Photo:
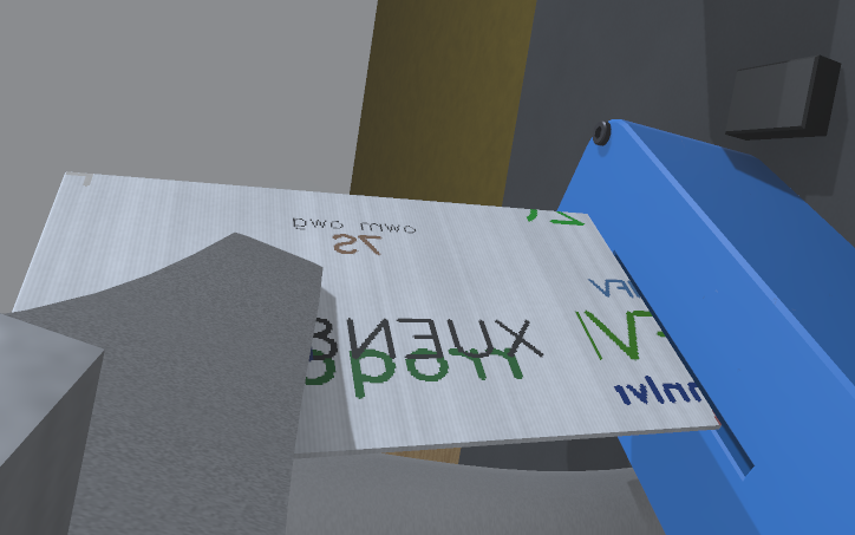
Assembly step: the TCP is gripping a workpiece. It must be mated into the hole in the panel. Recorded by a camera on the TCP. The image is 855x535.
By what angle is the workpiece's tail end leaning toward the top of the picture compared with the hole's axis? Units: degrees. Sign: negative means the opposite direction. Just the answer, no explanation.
-5
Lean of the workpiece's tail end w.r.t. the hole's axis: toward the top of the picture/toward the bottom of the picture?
Down
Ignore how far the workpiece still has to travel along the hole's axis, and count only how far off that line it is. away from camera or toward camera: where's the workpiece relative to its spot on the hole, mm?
toward camera, 6.2 mm
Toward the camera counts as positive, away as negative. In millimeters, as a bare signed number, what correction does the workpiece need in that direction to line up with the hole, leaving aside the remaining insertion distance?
-6.2
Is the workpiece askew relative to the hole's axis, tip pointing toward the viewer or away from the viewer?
Toward
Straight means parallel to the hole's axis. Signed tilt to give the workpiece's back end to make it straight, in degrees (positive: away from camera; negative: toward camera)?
-4°
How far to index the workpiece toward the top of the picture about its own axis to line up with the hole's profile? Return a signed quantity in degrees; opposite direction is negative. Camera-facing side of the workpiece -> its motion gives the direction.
0
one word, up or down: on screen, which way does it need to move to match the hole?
down
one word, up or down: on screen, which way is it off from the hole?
up
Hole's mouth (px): [668, 348]
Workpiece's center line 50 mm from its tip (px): [337, 297]
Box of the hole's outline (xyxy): [608, 252, 752, 477]
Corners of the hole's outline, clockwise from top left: [614, 252], [752, 466], [742, 477], [608, 262]
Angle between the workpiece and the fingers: 71°
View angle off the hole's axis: 51°
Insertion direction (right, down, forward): [0.87, 0.11, 0.47]
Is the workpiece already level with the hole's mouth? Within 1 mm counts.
No
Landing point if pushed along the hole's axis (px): [694, 310]
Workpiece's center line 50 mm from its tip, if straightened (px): [344, 267]
